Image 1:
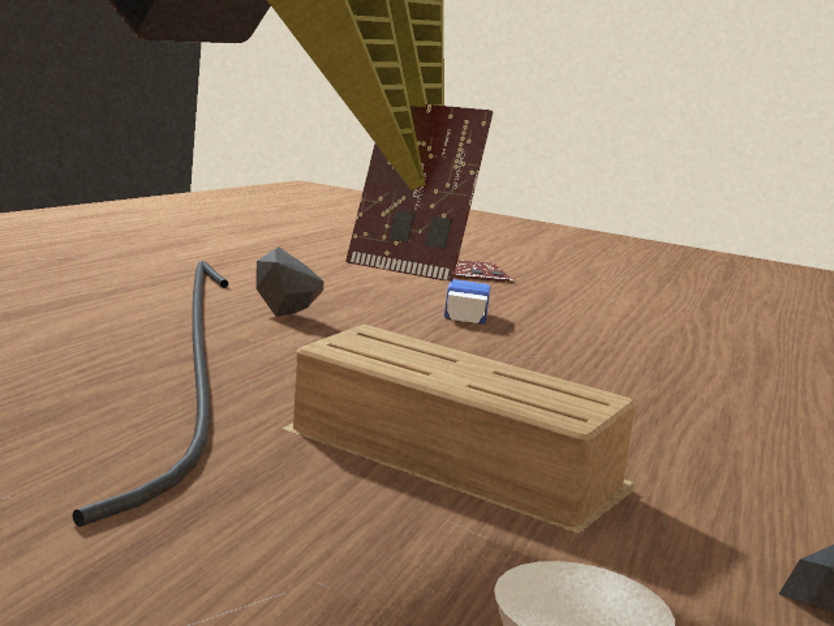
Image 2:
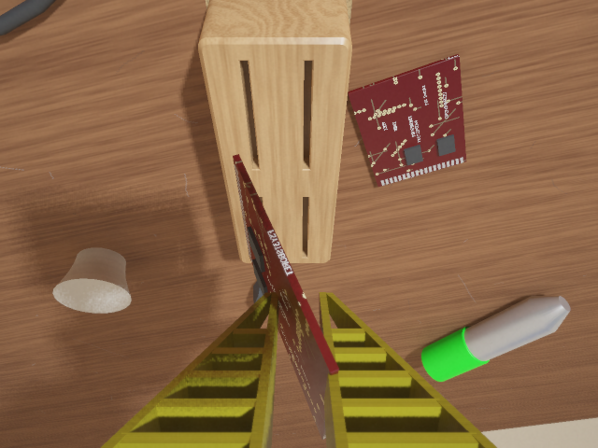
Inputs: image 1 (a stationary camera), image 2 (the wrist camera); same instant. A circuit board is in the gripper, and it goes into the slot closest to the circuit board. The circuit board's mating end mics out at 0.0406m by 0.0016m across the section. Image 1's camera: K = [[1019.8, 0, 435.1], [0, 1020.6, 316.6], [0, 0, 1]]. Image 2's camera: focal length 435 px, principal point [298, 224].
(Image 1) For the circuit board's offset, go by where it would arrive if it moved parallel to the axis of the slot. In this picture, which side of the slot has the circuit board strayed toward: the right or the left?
It has strayed toward the right.

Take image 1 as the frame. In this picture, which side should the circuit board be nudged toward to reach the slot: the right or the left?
It should be nudged toward the left.

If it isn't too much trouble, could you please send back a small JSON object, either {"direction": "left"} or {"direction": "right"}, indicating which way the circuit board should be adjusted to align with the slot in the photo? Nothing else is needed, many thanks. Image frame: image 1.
{"direction": "left"}

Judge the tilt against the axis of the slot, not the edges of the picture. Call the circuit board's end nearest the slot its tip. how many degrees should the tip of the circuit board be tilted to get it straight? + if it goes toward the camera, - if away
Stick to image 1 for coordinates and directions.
-20°

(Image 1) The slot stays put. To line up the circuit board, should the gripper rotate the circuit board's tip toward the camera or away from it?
Rotate the tip 20° away from the camera.

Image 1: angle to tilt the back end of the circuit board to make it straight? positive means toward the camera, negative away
+20°

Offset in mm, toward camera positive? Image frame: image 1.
3 mm

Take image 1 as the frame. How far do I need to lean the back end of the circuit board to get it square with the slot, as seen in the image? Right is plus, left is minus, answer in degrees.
-9°

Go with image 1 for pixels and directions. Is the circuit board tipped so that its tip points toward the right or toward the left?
Its tip points toward the left.
